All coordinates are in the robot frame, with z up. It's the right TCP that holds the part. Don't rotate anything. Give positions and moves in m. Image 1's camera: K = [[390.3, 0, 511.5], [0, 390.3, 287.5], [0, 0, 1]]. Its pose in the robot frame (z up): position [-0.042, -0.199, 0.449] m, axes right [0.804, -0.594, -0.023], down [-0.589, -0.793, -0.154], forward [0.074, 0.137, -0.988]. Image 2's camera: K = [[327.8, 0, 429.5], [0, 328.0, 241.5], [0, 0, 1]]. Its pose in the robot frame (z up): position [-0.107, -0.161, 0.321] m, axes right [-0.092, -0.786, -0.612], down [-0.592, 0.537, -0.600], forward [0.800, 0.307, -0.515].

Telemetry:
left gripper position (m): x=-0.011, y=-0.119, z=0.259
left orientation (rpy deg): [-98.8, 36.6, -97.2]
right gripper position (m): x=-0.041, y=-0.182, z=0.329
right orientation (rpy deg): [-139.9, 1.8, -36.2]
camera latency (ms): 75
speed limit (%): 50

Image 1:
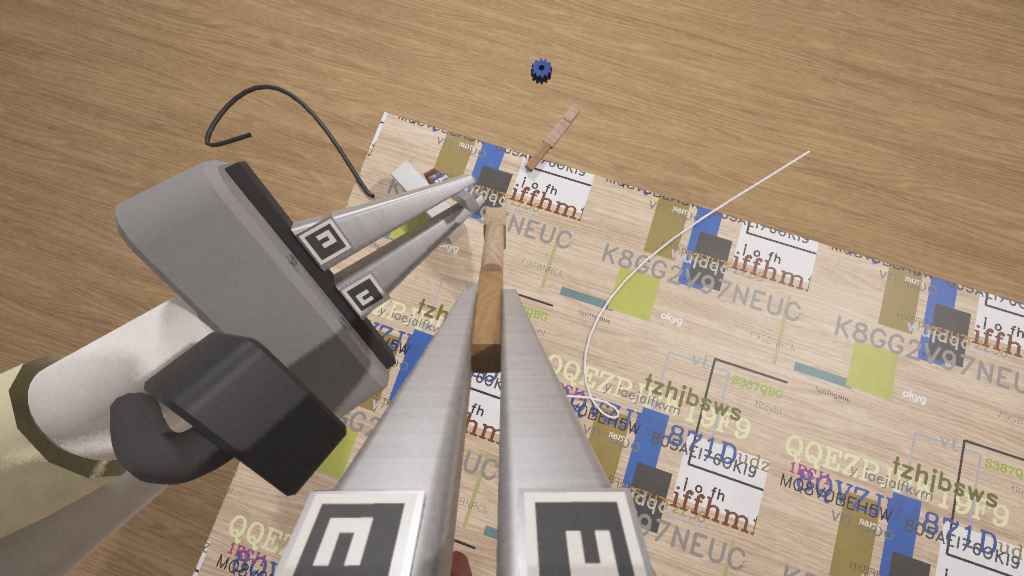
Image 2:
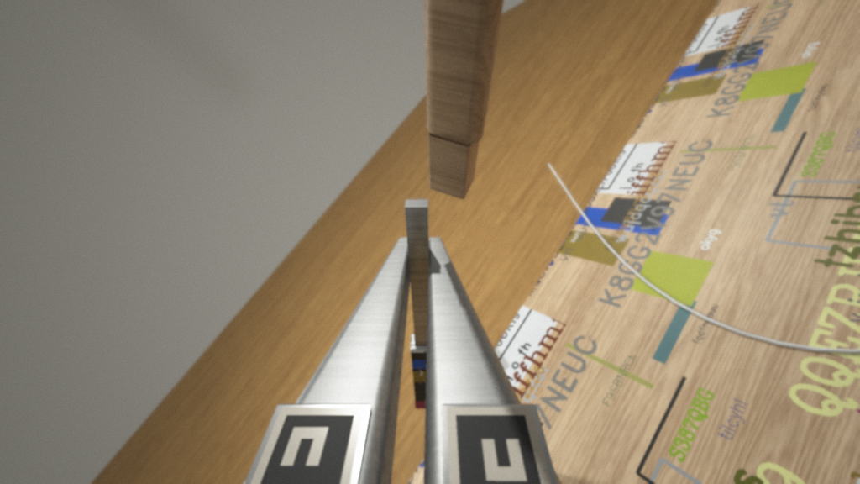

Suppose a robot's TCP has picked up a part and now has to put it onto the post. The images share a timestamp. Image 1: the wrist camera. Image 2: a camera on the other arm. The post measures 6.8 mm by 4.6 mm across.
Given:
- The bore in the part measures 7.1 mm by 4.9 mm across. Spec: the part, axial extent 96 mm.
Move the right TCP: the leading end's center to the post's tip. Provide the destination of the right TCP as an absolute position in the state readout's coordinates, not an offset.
x=-0.046, y=-0.171, z=0.333
